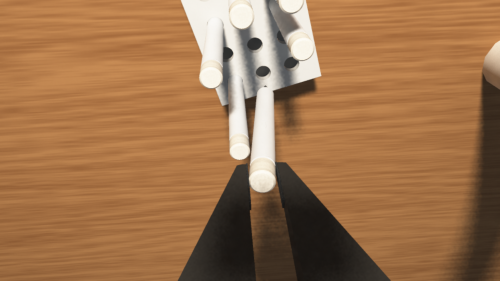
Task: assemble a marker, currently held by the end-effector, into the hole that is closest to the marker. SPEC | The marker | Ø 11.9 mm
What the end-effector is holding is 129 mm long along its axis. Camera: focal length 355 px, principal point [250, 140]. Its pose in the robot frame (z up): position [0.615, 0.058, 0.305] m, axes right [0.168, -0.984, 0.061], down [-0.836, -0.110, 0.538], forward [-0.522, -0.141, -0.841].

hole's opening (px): [263, 73]
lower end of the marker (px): [265, 86]
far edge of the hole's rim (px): [264, 79]
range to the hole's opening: 29.6 cm
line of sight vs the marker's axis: 18.8°
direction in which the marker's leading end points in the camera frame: [0.05, -0.46, 0.89]
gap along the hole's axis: 27.1 mm
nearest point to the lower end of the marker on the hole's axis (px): [266, 86]
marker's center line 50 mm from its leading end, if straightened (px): [273, 118]
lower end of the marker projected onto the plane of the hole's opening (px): [262, 72]

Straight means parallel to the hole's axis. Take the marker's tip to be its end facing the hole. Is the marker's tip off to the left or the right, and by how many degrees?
The right, 5.0°

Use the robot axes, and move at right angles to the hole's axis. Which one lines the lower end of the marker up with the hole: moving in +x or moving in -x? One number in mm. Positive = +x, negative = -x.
-0.2

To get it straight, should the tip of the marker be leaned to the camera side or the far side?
Lean it 6.4° to the camera side.

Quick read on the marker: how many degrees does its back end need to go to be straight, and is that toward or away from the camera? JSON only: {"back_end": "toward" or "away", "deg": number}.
{"back_end": "away", "deg": 6.4}

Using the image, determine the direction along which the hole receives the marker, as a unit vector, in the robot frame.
[0.00, 0.00, -1.00]

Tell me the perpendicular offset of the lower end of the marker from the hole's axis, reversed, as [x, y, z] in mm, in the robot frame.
[-0.2, -0.8, 0.0]
